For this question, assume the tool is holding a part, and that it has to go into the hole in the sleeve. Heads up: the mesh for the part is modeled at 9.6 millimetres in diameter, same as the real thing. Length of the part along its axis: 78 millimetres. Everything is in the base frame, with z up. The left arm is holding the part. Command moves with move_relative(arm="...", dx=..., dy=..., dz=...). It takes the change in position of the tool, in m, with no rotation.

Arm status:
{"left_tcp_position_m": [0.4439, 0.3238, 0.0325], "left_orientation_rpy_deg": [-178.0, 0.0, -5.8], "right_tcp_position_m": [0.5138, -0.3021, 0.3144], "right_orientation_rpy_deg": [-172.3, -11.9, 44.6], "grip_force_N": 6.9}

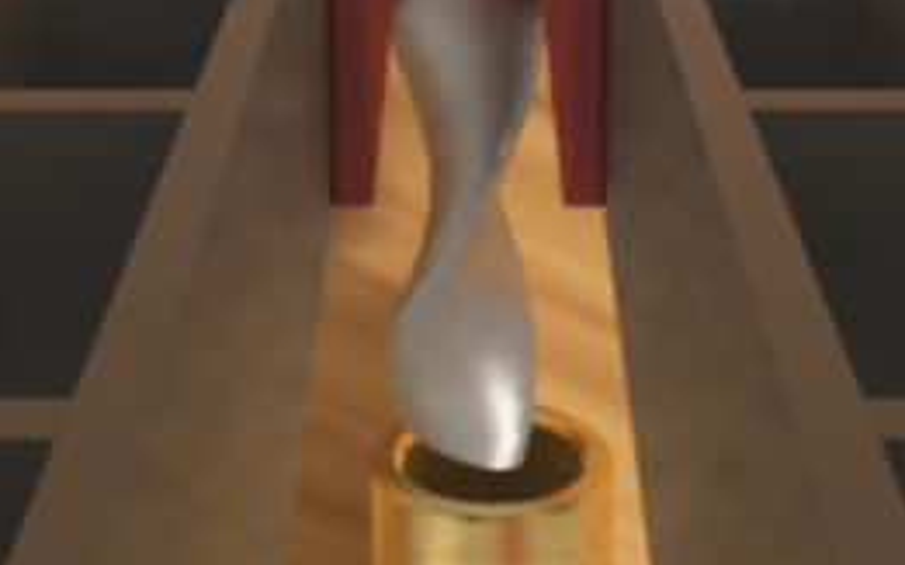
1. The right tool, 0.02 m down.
move_relative(arm="right", dx=0.0000, dy=0.0000, dz=-0.0200)
